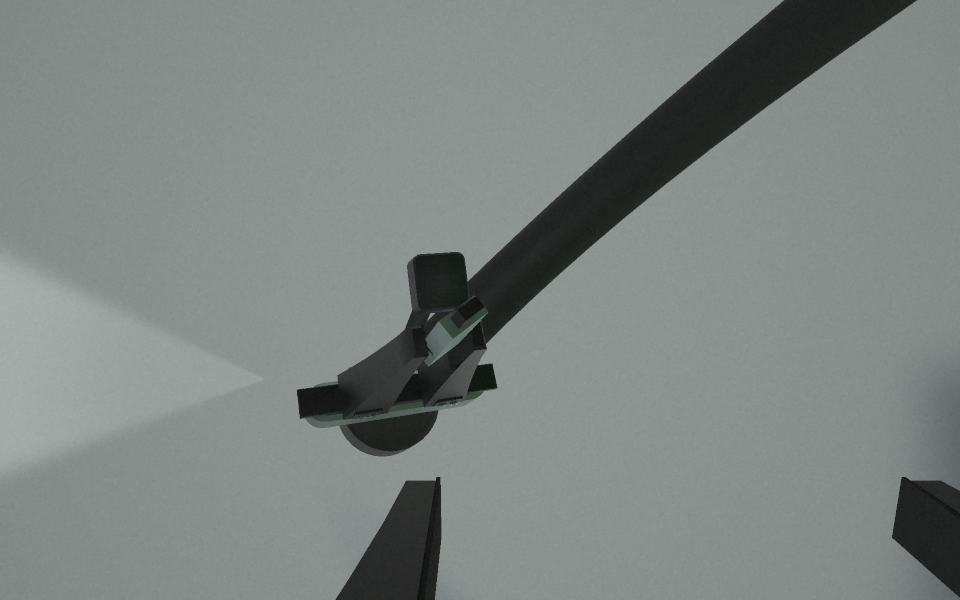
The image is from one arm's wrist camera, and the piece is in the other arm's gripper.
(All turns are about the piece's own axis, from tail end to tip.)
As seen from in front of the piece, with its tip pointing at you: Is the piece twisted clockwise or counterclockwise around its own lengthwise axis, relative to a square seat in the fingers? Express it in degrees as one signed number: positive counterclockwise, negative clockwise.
29
